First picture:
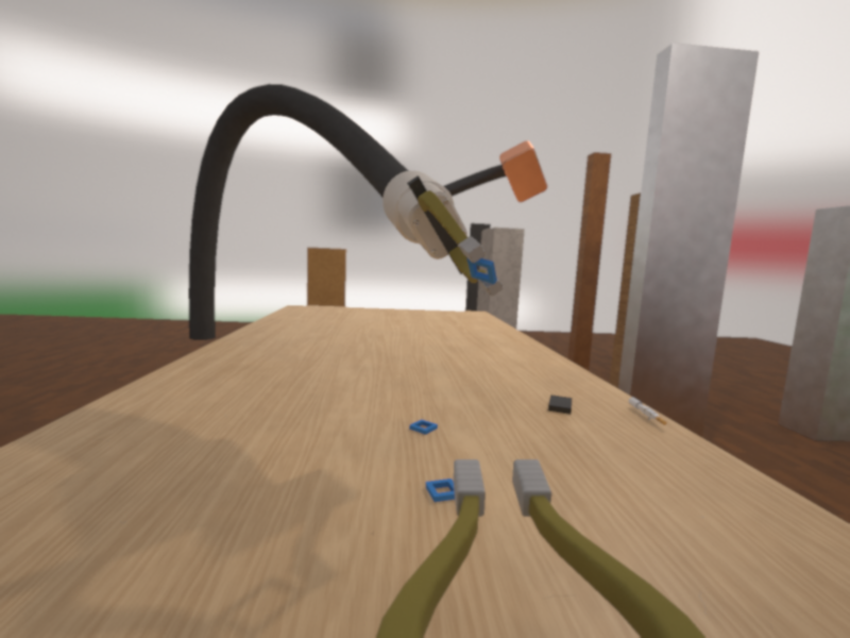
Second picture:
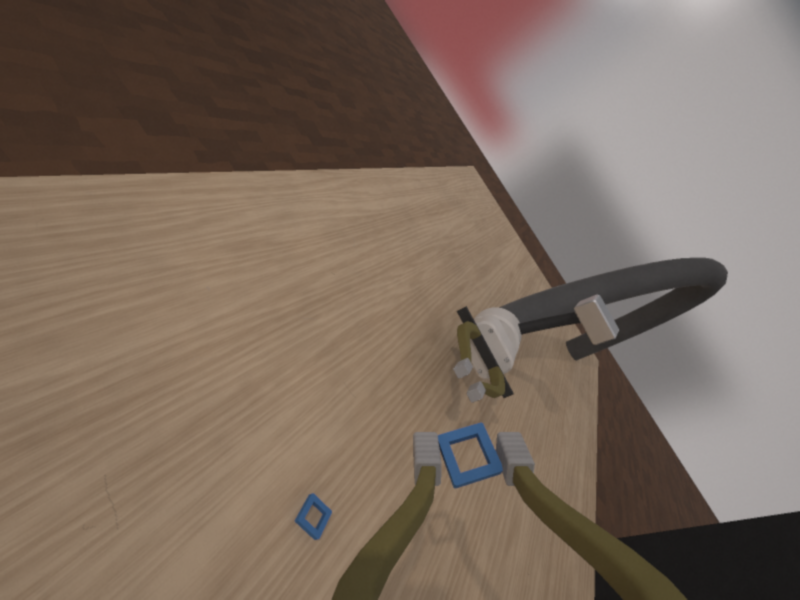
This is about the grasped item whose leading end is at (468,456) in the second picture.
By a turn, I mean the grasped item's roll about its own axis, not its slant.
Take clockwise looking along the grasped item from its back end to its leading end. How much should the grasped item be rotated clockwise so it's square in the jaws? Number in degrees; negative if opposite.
16
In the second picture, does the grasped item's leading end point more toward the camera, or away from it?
Away
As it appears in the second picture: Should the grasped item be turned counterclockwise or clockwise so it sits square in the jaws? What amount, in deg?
Clockwise, 16 degrees
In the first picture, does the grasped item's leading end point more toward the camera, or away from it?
Toward
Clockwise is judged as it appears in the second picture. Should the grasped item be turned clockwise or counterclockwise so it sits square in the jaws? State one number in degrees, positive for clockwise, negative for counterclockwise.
16
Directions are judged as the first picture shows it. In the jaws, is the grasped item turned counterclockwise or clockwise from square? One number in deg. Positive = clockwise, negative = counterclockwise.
16
